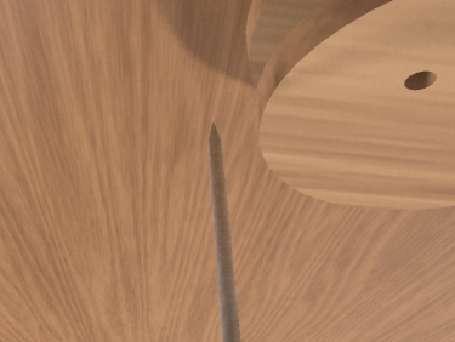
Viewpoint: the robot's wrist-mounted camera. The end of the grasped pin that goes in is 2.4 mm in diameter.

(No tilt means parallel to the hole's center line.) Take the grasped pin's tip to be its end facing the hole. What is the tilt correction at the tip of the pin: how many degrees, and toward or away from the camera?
2° away from the camera
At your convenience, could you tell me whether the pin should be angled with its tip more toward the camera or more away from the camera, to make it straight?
Away
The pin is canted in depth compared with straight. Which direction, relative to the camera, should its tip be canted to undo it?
Away from the camera
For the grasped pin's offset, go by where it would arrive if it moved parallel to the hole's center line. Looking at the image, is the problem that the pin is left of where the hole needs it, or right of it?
It's left of it.
